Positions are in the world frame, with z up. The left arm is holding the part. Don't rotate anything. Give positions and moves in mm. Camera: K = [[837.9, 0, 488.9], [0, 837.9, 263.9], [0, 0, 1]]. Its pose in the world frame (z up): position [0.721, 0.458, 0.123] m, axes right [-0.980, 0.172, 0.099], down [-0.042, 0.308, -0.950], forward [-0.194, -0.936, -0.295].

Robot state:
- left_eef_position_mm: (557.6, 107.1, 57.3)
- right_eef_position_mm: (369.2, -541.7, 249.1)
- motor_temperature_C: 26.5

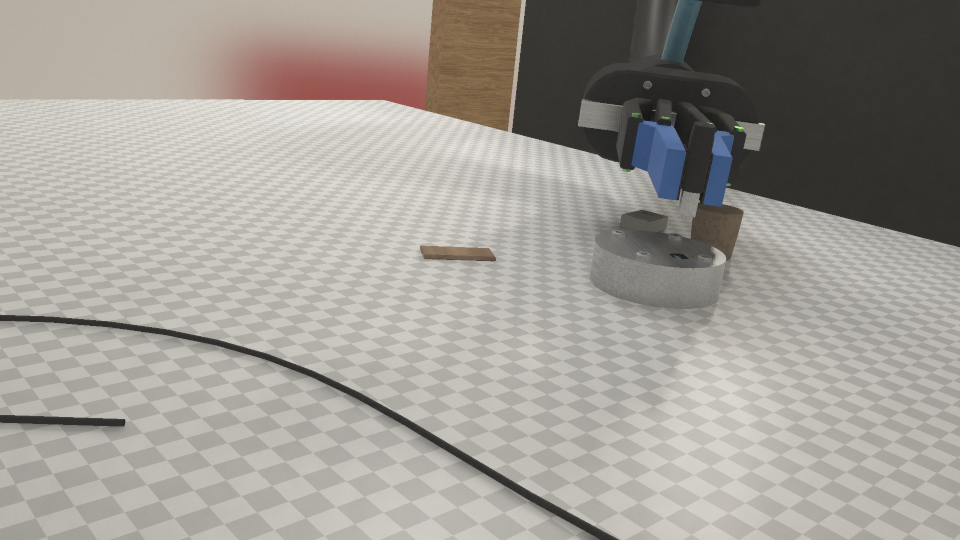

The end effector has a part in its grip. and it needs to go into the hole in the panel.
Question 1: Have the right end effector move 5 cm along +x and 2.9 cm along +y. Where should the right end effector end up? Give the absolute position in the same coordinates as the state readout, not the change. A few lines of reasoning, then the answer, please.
Now at (369.2, -541.7, 249.1)
Move by (50.0, 29.0, 0.0)
x: 369.2 + 50.0 = 419.2
y: -541.7 + 29.0 = -512.7
z: 249.1 + 0.0 = 249.1
So: (419.2, -512.7, 249.1)
